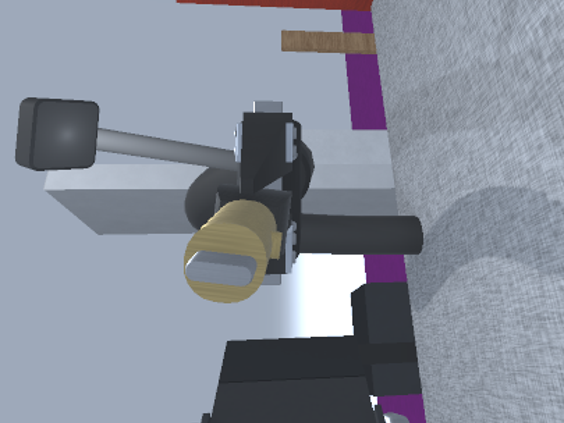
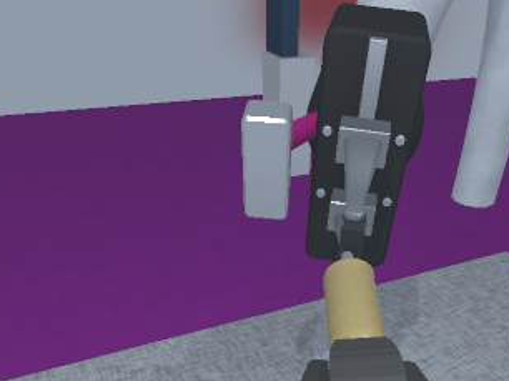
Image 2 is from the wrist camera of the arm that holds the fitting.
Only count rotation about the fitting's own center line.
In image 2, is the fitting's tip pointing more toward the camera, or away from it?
Away
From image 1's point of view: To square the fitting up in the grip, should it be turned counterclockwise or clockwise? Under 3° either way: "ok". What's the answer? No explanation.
Counterclockwise
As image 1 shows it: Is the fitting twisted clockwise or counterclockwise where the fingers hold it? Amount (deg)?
Clockwise, 7°
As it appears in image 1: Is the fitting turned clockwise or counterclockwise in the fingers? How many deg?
Clockwise, 7°
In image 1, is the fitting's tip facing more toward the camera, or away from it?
Toward
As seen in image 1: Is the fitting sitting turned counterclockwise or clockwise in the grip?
Clockwise
